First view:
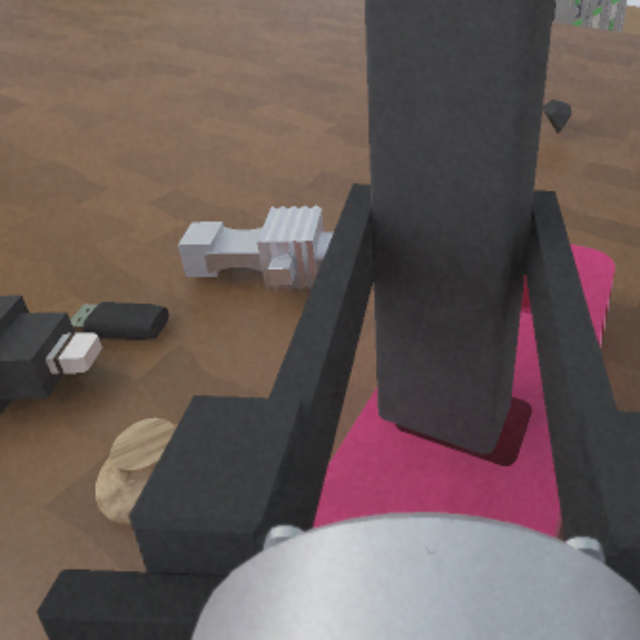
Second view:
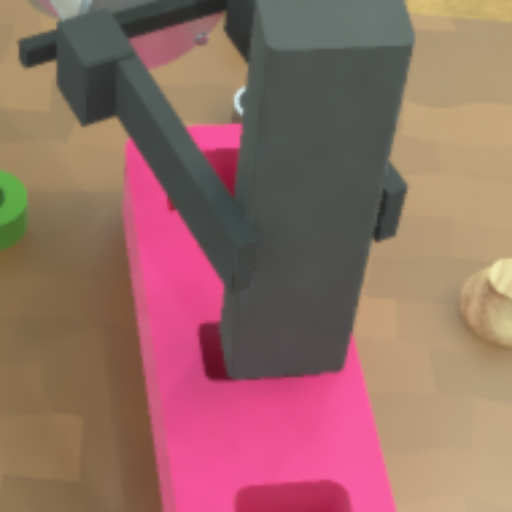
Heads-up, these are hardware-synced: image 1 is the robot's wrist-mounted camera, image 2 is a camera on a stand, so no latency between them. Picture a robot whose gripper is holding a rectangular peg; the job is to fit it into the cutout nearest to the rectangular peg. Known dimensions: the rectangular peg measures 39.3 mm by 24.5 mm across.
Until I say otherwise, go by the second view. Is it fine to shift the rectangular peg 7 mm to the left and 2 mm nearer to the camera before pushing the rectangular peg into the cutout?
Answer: Not yet. Tilt the rectangular peg's top 3° further from the camera, pivoting on its tip. Then make that move, and slide it straight in.
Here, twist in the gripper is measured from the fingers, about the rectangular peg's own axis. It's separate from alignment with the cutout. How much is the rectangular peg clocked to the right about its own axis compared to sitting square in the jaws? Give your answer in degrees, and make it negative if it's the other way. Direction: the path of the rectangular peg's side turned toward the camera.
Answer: -20
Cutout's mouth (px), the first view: (464, 415)
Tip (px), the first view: (445, 406)
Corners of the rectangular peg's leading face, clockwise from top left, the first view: (406, 363), (513, 397), (491, 457), (373, 416)
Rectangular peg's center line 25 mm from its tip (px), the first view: (447, 348)
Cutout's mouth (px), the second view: (261, 348)
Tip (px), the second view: (281, 346)
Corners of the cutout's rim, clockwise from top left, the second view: (196, 322), (314, 315), (328, 374), (206, 382)
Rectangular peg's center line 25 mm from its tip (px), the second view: (289, 298)
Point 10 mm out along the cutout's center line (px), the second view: (264, 328)
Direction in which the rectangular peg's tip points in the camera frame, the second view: [-0.08, 0.61, 0.79]
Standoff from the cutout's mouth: 1 mm
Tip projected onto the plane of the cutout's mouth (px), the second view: (281, 347)
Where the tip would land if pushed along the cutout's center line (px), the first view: (445, 408)
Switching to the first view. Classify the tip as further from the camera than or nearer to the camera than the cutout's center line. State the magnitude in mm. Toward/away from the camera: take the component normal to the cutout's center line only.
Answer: Further, 3 mm
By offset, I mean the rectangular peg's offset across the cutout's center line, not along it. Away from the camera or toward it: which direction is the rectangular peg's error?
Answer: Away from the camera.
